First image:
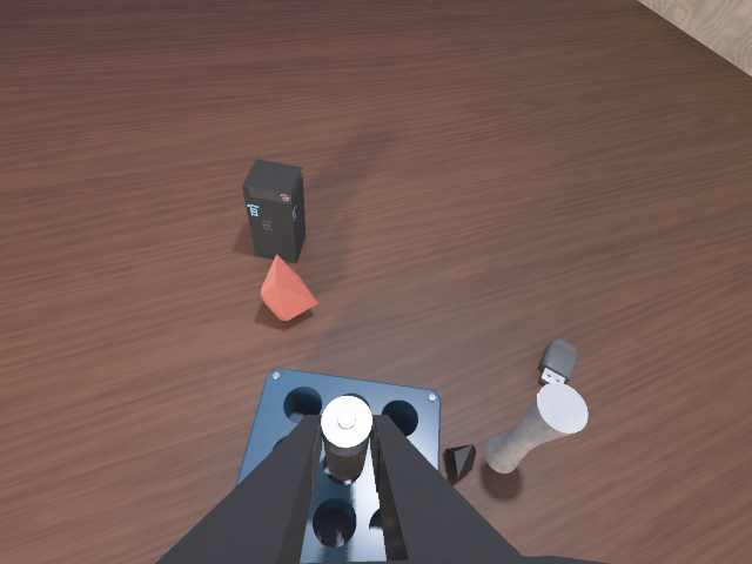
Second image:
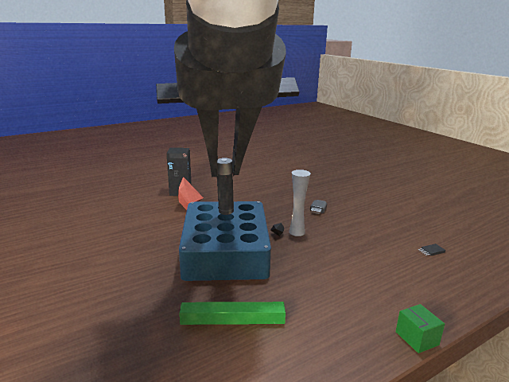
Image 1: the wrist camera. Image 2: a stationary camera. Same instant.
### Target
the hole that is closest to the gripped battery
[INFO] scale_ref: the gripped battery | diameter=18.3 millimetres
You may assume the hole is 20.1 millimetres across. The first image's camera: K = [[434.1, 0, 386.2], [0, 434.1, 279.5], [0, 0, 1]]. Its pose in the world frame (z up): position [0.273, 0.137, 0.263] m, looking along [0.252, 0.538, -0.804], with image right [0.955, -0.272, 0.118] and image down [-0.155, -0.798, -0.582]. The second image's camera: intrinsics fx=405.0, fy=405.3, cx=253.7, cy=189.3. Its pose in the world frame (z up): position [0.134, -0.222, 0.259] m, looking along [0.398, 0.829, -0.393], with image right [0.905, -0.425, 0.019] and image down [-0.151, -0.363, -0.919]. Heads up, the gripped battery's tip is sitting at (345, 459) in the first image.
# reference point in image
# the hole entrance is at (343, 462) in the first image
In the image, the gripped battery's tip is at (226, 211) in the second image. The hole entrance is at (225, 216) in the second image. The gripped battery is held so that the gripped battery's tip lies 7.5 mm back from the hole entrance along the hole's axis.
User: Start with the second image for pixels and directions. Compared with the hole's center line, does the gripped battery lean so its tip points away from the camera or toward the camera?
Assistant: Away
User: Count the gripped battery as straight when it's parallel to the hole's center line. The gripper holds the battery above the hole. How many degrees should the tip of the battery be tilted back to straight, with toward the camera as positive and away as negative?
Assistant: +2°
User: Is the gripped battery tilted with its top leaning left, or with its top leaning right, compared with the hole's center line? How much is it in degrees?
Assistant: 2 deg left
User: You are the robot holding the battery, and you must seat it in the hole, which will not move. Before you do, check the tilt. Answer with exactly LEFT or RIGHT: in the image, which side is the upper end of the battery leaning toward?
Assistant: LEFT
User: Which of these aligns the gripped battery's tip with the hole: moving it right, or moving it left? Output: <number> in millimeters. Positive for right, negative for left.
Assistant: -1
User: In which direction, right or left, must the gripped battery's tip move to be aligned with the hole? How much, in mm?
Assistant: 1 mm left
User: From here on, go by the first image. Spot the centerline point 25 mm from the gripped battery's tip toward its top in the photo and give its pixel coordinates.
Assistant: (346, 447)
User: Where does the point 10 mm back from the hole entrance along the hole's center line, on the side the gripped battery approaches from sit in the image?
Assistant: (344, 457)
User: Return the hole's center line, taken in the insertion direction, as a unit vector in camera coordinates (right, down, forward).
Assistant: [-0.12, 0.58, 0.80]
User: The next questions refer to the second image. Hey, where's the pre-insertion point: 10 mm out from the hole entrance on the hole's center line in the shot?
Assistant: (225, 209)
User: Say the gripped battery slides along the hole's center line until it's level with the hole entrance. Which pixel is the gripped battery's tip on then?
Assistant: (226, 216)
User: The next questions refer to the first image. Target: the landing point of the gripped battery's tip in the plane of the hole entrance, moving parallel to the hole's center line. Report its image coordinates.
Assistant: (345, 463)
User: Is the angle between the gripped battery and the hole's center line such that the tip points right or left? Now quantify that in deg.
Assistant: 2 deg right
